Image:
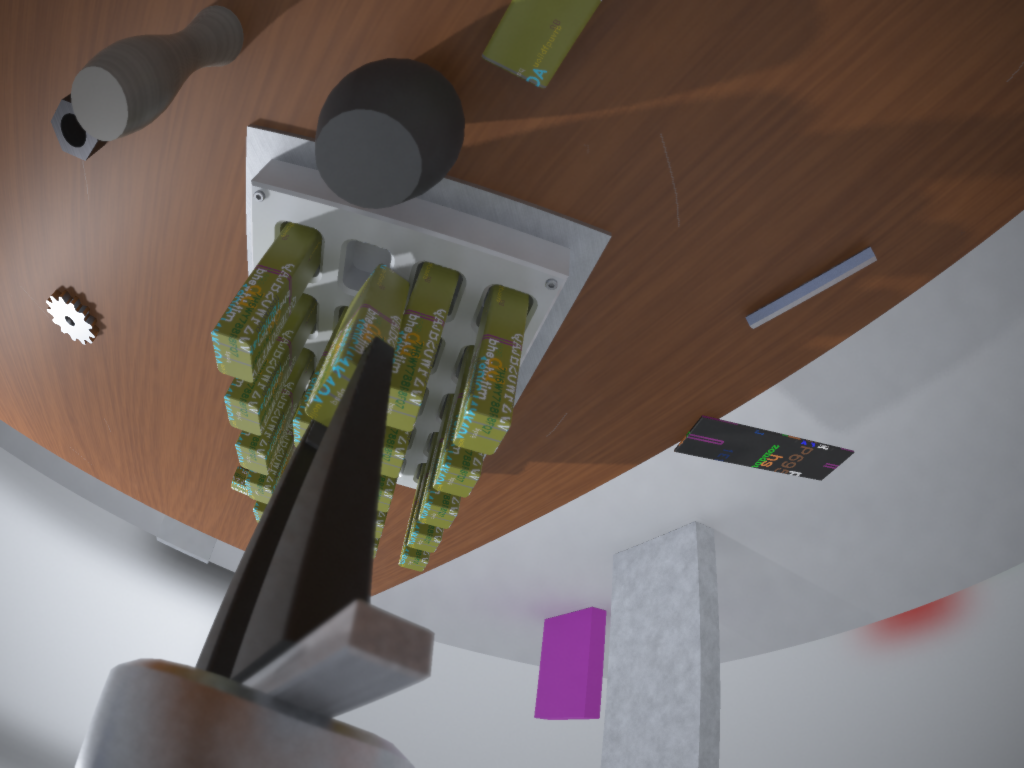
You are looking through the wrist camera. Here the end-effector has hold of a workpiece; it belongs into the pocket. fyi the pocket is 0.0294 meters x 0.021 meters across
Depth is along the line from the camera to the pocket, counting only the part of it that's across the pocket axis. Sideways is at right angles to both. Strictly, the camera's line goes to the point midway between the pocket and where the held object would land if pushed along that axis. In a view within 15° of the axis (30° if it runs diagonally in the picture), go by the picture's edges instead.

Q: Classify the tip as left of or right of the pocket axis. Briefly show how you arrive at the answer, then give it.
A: Tip at [379, 293], pocket at [364, 272]
Gap along the axis ≈ 10.4 mm
Pushed straight in, it lands at [386, 279]
Its miss has a component of 22.7 px right
Scale that way ≈ 2.2 px/mm
Offset = 22.7 / 2.2 = 10.3 mm
Final answer: Right
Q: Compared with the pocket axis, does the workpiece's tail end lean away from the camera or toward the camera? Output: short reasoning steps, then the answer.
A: If it were straight, the workpiece would be seen about 45° from end-on
It's seen about 24° from end-on
Its tail end leans 45 - 24 = 21° toward the camera, so its tip points away from the camera
Final answer: Toward
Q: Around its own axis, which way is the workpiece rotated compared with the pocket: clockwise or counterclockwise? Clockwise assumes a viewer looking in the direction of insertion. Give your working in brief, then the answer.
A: Across its tip, its midline runs from [365, 283] to [394, 304]
Matched to the pocket, that would run from [362, 289] to [397, 298]
So it's rolled about 22° clockwise
Final answer: Clockwise
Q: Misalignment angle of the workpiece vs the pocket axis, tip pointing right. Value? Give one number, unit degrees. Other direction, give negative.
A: -1
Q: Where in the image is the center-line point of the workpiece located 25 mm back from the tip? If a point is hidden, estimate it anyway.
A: [371, 318]
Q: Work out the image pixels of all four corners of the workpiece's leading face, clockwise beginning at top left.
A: [380, 262], [410, 283], [379, 324], [350, 304]
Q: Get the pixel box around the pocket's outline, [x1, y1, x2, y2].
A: [340, 240, 391, 301]
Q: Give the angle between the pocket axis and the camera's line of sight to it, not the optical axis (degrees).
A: 43
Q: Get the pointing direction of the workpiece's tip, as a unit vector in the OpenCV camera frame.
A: [-0.09, -0.53, 0.84]
